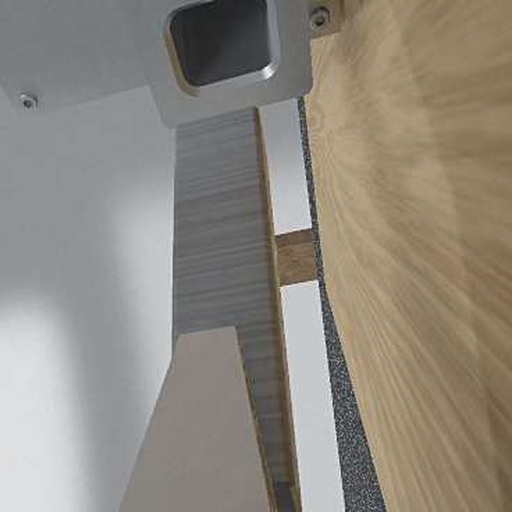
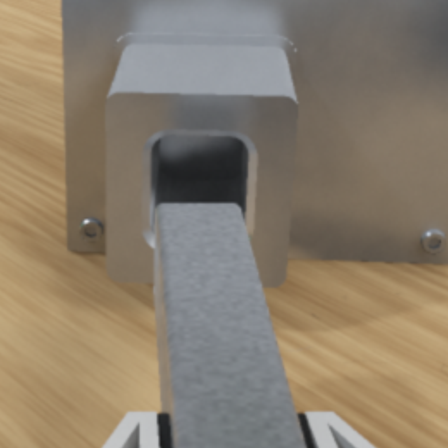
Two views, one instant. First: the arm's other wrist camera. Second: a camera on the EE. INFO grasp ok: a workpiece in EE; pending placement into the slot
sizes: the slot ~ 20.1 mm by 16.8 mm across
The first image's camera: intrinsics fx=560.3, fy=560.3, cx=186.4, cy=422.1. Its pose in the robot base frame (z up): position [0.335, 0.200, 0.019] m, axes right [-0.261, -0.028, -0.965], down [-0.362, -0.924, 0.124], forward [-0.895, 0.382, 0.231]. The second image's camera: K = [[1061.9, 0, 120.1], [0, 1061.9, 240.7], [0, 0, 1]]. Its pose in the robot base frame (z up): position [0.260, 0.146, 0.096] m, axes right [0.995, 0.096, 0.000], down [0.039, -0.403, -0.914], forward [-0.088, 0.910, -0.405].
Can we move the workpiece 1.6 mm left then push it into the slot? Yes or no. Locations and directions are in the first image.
No. That move goes the wrong way. Tilt the workpiece's tail end 4.8° away from the camera, pivoting on its leading end. Move the workpiece 1.6 mm right. Then slide it straight in.
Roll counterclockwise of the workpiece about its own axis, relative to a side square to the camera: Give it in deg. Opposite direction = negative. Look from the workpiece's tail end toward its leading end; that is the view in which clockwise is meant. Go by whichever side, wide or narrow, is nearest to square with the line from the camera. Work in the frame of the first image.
9.7
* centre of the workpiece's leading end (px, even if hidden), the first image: x=221, y=143
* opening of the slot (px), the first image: x=223, y=46
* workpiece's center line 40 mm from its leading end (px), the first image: x=229, y=309
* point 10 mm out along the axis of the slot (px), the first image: x=225, y=78
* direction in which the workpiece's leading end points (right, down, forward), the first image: [0.00, -0.89, 0.47]
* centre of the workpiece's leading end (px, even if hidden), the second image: x=196, y=250
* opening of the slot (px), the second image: x=198, y=193
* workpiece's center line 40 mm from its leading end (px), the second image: x=219, y=394
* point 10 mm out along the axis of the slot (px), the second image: x=197, y=215
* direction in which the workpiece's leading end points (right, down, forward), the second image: [0.00, -0.40, 0.92]
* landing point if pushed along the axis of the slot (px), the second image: x=199, y=184
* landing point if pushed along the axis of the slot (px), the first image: x=215, y=47
